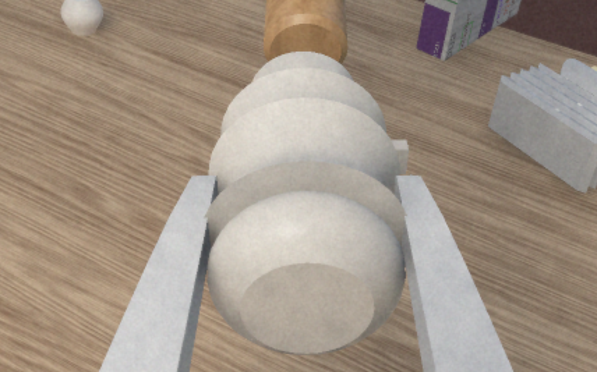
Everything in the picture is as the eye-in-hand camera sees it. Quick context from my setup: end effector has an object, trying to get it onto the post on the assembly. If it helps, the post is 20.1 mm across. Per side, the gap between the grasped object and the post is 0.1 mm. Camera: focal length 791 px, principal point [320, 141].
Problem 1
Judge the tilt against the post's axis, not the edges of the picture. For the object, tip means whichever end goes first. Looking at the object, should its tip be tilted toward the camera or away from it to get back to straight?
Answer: toward
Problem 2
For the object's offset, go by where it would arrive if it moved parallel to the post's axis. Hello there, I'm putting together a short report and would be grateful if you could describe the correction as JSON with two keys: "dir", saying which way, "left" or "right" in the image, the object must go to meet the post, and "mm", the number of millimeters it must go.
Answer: {"dir": "right", "mm": 0.6}
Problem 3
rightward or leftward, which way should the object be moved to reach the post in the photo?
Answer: rightward
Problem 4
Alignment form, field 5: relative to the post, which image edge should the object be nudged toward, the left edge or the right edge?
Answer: Right edge
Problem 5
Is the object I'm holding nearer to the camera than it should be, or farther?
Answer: It's farther than it should be.
